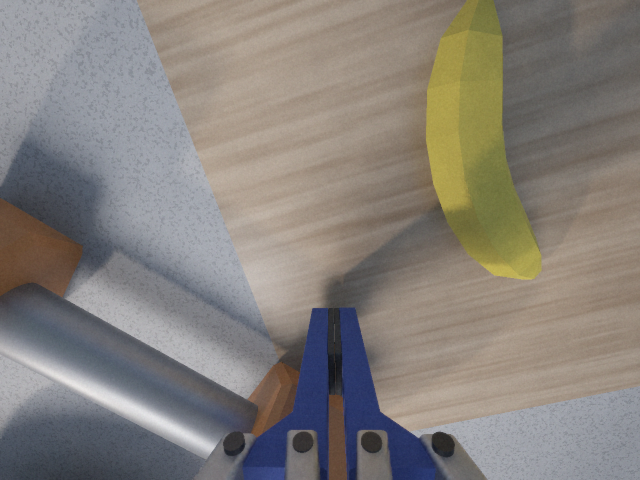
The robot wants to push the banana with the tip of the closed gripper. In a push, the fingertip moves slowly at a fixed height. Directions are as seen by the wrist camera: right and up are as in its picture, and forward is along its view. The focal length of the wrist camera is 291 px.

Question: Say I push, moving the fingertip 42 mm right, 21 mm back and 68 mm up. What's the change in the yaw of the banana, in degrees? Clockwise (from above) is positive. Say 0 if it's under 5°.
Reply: 23
